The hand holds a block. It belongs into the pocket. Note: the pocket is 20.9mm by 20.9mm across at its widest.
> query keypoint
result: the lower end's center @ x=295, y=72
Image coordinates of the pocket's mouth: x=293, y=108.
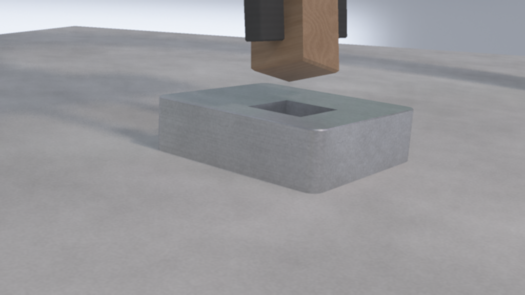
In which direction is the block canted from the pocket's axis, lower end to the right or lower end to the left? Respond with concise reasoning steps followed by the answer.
Lower end at x=295, y=72
20 mm back along its center line: x=294, y=11
If it were straight, that would be at x=299, y=7
The difference has a component of 4.9 px to the left
At about 3.16 px/mm, that's 4.9 / 3.16 = 1.6 mm
Its tail end leans asin(1.6 / 20) = 5° that way, so its lower end points to the right
Final answer: right

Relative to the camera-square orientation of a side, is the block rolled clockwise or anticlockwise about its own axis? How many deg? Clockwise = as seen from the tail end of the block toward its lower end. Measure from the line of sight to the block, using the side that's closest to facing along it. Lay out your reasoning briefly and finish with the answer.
Across its lower end, its midline runs from x=272, y=76 to x=319, y=67
Square to the camera, that would run from x=266, y=72 to x=324, y=71
So it's rolled about 35° clockwise
Final answer: 35° clockwise

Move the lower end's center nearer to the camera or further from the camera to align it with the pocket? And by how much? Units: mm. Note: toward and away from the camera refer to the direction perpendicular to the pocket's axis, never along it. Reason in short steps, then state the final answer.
Lower end at x=295, y=72, pocket at x=293, y=108
Gap along the axis ≈ 11.7 mm
Pushed straight in, it lands at x=292, y=108
Its miss has a component of 0.0 px further from the camera
Scale that way ≈ 0.55 px/mm
Offset = 0.0 / 0.55 = 0.0 mm
Final answer: 0.0 mm

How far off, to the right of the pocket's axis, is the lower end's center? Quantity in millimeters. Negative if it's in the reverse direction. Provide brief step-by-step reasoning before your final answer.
Lower end at x=295, y=72, pocket at x=293, y=108
Gap along the axis ≈ 11.7 mm
Pushed straight in, it lands at x=292, y=108
Its miss has a component of 0.3 px to the left
Scale that way ≈ 3.1 px/mm
Offset = 0.3 / 3.1 = 0.1 mm
Final answer: -0.1

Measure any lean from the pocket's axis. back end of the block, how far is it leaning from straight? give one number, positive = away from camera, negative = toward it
+22°

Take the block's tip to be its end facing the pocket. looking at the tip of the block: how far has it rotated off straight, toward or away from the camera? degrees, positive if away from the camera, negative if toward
-22°
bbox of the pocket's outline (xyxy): [247, 100, 337, 117]
